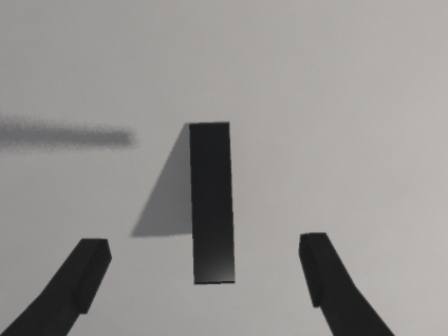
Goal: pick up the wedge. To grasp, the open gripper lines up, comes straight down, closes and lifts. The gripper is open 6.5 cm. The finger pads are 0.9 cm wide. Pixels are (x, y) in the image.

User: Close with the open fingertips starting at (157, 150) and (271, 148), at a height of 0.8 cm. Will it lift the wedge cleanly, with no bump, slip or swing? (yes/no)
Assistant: yes
